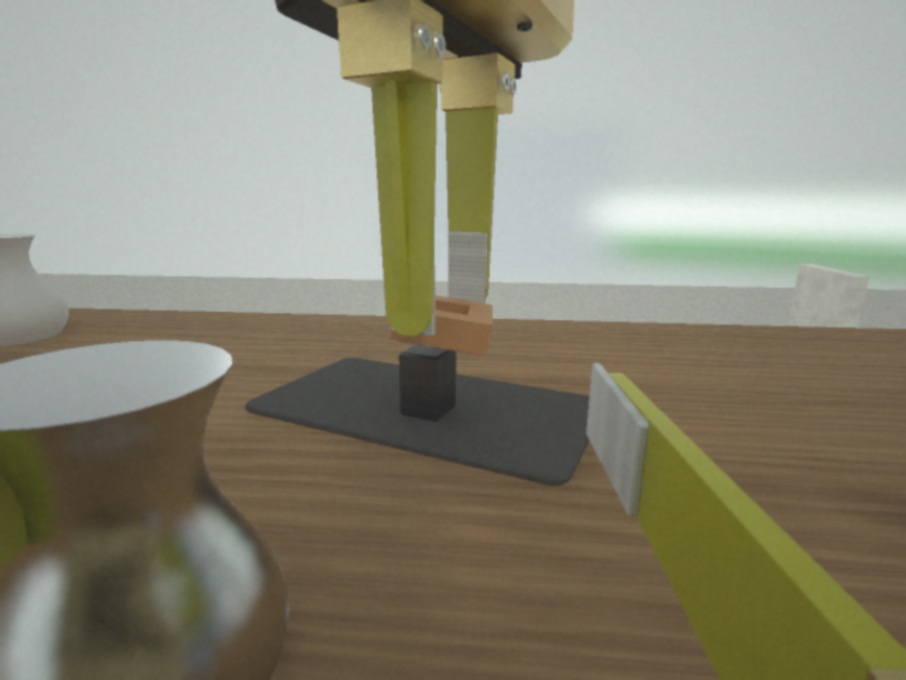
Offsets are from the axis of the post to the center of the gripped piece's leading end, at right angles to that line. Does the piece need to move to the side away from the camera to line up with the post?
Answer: Yes
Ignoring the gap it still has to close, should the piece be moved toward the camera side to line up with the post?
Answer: No
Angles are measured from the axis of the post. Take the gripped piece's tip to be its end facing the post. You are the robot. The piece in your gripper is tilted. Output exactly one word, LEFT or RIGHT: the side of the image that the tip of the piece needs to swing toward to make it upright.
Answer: RIGHT
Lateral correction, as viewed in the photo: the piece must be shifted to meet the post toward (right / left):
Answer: Left
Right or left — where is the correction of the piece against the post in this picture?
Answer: Left
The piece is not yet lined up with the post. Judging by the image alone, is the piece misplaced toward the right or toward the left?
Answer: Toward the right
